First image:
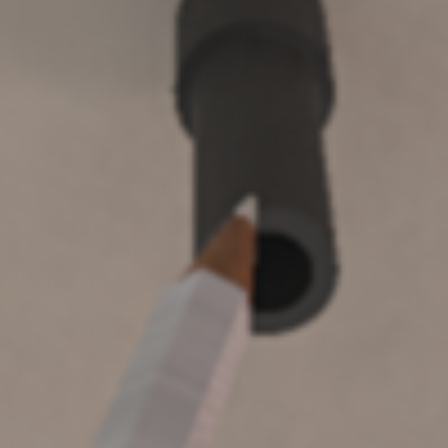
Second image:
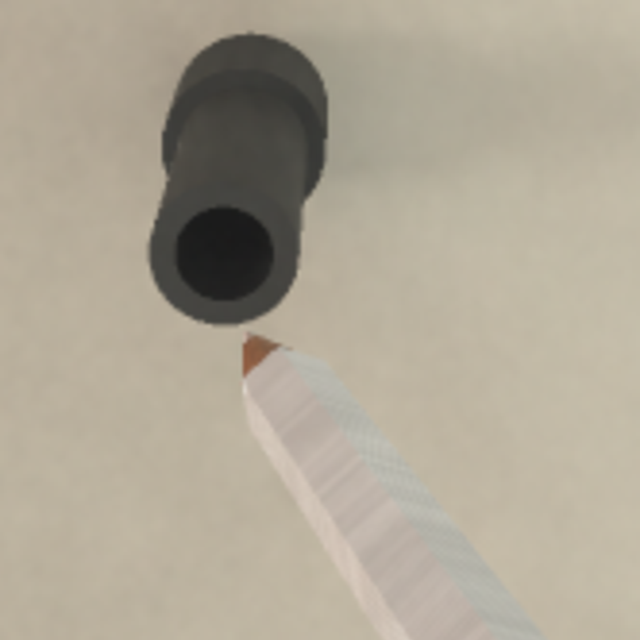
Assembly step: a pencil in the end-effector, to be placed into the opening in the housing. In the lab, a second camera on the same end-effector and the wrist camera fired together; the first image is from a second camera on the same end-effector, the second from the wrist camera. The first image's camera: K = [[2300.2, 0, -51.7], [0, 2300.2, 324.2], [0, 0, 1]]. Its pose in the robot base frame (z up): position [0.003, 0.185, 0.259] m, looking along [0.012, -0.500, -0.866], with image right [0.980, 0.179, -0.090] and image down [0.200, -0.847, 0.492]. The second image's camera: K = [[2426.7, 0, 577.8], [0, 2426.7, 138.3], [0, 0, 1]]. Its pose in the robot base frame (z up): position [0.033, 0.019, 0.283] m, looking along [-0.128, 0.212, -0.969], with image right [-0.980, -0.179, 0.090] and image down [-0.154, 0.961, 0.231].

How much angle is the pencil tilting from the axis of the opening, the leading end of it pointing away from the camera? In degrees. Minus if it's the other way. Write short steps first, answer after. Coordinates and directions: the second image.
Leading end at [246, 335]
50 mm back along its center line: [361, 499]
If it were straight, that would be at [217, 543]
The difference has a component of 57.7 px towards the camera
At about 12.59 px/mm, that's 57.7 / 12.59 = 4.6 mm
Its tail end leans asin(4.6 / 50) = 5° that way, so its leading end points away from the camera
Answer: 5
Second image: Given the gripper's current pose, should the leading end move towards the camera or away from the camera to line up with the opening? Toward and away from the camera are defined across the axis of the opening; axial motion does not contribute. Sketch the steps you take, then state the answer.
The second image: leading end at [246, 335], opening at [224, 254]
The first image: leading end at [251, 201], opening at [265, 272]
Let g be the gap along the axis, d the offset away from the second image's camera, and s the offset to the right in the second image
s ≈ 3.3 mm
In the second image it looks 7.2 mm out along the axis: 0.28 g + 0.96 d - 0.02 s = 7.2
In the first image it looks -6.8 mm out along the axis: 0.47 g - 0.84 d - 0.26 s = -6.8
Solving: g = 0.6 mm, d = 7.4 mm
Answer: Towards
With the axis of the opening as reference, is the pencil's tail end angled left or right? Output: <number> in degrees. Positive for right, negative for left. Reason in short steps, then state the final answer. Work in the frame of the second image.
Leading end at [246, 335]
50 mm back along its center line: [361, 499]
If it were straight, that would be at [217, 543]
The difference has a component of 135.2 px right
At about 13.45 px/mm, that's 135.2 / 13.45 = 10.1 mm
Its tail end leans asin(10.1 / 50) = 12° that way, so its leading end points left
Answer: 12
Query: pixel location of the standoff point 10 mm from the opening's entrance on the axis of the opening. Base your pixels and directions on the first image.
[268, 324]
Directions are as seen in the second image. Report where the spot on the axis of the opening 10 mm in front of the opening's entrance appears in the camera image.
[218, 285]
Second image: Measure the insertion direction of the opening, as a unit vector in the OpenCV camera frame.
[-0.09, -0.23, 0.97]
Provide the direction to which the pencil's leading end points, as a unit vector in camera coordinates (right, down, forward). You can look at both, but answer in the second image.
[-0.30, -0.17, 0.94]
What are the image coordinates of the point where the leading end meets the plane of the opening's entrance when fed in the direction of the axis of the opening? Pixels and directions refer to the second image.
[246, 334]
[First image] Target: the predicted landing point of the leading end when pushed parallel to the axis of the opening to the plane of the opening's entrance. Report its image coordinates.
[251, 198]
